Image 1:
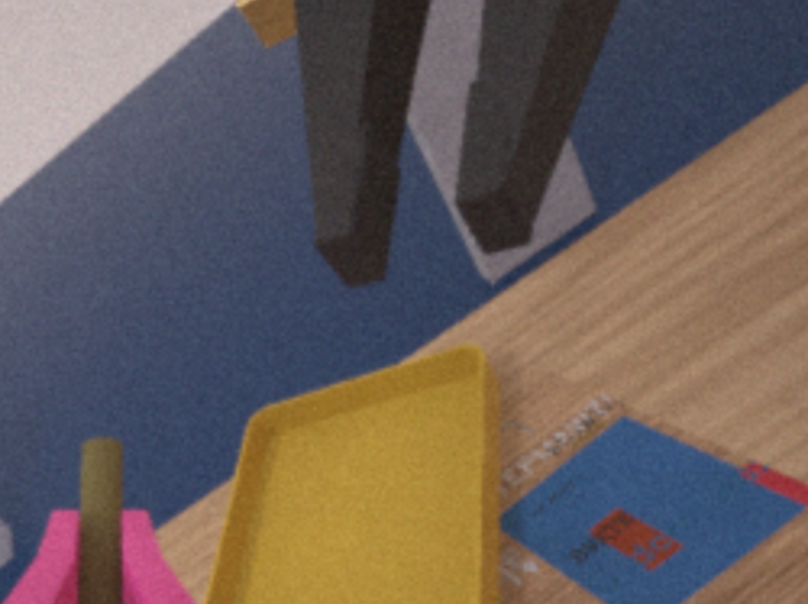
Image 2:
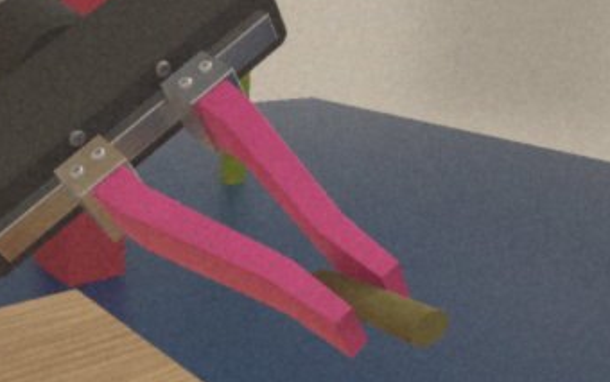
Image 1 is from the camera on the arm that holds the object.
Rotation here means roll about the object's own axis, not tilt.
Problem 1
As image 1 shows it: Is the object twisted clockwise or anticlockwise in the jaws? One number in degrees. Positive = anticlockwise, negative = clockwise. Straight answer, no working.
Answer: 8

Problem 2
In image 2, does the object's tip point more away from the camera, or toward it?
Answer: toward

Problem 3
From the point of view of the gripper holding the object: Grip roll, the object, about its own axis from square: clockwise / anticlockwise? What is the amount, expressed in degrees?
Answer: 8° anticlockwise

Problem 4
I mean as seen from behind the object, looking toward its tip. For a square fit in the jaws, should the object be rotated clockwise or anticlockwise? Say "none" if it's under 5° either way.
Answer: clockwise

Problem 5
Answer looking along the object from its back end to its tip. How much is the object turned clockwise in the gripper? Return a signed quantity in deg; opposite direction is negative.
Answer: -8
